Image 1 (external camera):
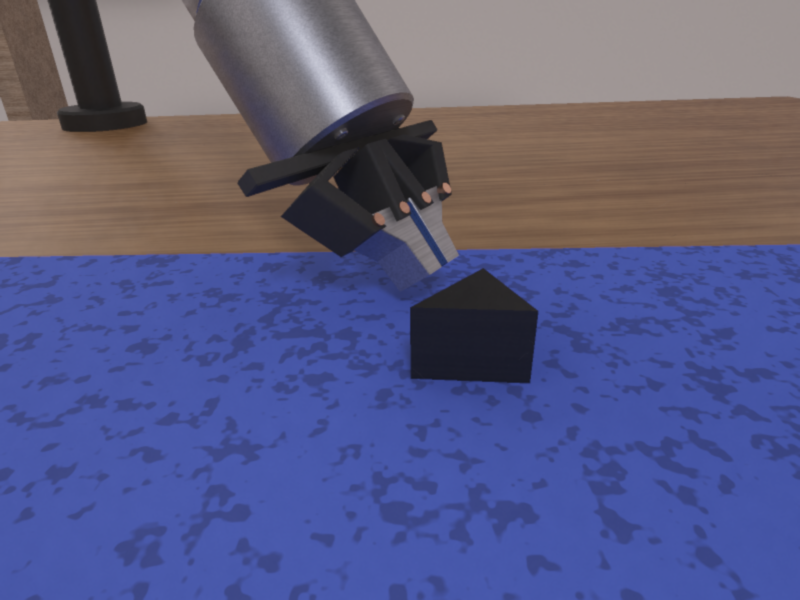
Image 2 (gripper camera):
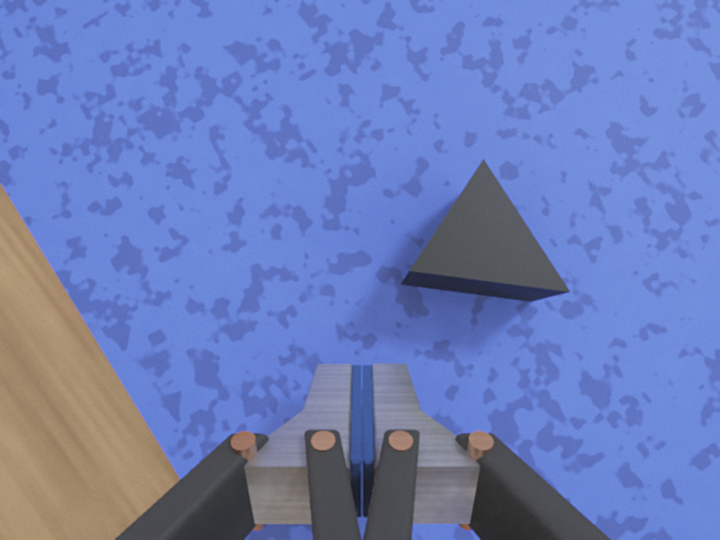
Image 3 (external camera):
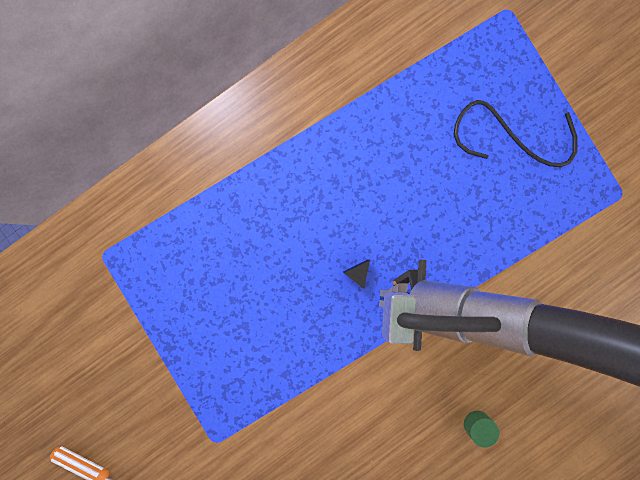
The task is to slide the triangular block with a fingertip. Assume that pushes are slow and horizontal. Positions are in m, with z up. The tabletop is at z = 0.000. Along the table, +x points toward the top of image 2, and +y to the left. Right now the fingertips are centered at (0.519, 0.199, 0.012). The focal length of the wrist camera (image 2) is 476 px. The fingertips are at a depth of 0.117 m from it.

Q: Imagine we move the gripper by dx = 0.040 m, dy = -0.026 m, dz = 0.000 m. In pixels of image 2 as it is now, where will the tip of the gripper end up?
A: (460, 232)

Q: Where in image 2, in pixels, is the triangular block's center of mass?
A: (474, 250)

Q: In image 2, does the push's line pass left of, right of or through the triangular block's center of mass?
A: Left of it

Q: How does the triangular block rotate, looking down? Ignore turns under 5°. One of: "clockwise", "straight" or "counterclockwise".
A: clockwise

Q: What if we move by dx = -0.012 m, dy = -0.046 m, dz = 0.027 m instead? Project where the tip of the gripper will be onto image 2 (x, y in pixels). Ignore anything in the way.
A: (609, 469)

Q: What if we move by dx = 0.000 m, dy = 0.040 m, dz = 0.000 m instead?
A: (201, 391)
